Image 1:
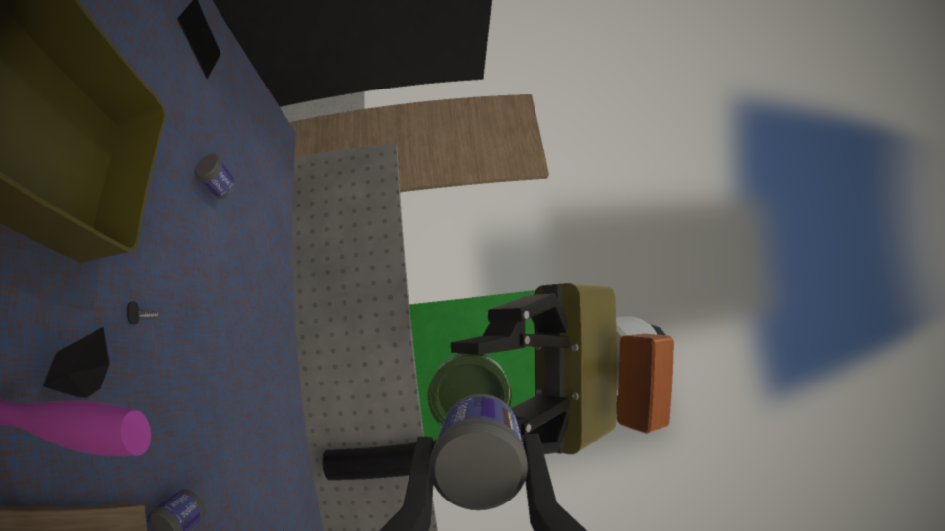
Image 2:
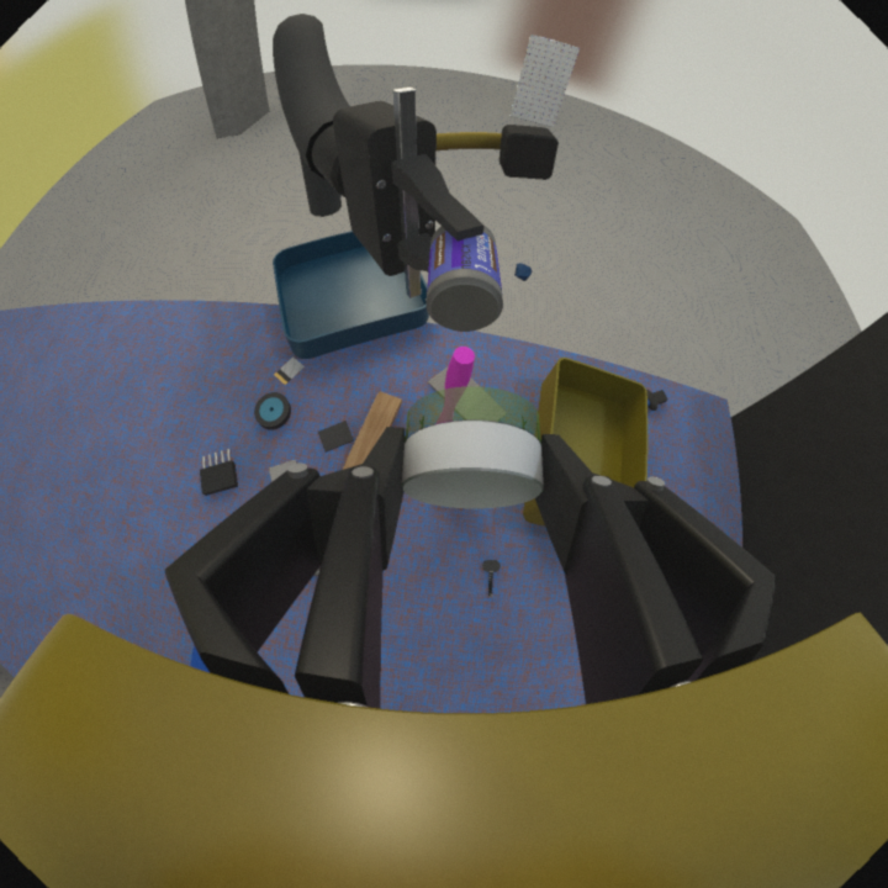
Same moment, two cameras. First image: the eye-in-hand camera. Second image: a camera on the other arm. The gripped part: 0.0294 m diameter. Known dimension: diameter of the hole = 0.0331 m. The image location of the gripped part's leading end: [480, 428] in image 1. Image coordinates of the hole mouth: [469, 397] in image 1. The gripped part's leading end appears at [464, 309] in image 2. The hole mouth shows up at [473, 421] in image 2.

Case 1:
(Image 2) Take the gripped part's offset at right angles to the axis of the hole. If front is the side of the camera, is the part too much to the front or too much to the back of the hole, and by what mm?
Too much to the front, 5 mm.

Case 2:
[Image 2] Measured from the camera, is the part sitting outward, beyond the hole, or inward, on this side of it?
Inward

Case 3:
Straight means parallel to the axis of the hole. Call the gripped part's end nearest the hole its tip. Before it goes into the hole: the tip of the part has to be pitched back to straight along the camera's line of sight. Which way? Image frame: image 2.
Away from the lens

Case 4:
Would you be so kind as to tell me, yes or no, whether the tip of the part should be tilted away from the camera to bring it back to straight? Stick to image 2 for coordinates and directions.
Yes
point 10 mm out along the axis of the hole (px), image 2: [473, 394]
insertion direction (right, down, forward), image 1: [0.01, 0.09, 1.00]
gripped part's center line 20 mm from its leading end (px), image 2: [464, 276]
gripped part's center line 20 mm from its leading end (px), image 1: [479, 444]
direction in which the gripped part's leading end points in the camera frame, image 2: [-0.02, 0.91, -0.42]
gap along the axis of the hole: 45 mm
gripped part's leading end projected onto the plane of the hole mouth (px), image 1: [479, 403]
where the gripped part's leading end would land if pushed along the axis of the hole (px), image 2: [463, 413]

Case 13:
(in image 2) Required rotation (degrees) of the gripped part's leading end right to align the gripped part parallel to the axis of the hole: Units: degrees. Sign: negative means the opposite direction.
-1
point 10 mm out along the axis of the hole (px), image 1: [469, 401]
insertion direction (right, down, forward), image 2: [-0.04, 0.92, -0.39]

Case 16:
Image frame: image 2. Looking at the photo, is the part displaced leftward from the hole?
Yes

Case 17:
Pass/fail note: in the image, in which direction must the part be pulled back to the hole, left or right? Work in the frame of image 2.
Right
